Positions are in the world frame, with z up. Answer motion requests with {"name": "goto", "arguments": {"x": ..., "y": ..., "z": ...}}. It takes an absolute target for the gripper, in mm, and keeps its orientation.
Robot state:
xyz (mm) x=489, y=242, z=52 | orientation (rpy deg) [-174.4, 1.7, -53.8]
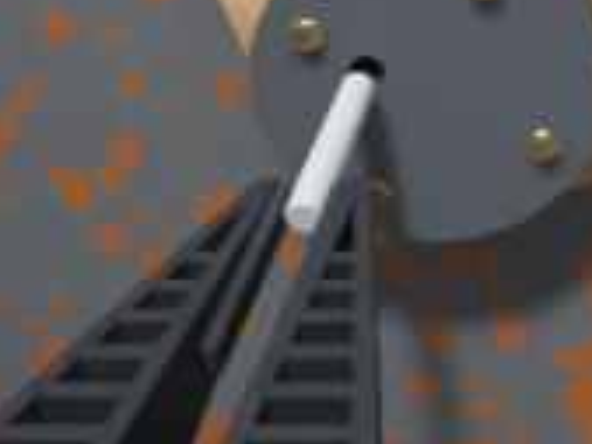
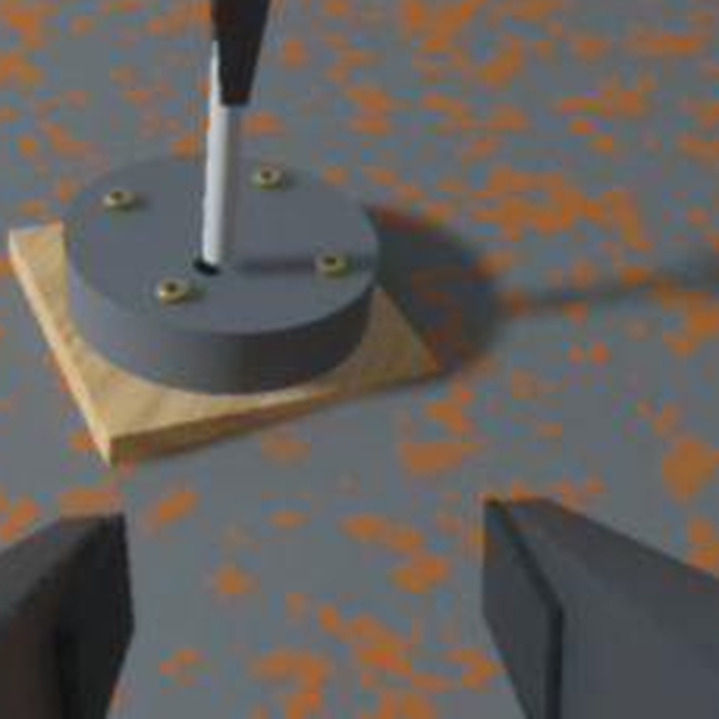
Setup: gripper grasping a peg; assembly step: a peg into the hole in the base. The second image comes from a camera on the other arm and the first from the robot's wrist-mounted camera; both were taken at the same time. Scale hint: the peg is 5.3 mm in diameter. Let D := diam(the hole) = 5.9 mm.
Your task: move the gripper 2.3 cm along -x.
{"name": "goto", "arguments": {"x": 466, "y": 242, "z": 52}}
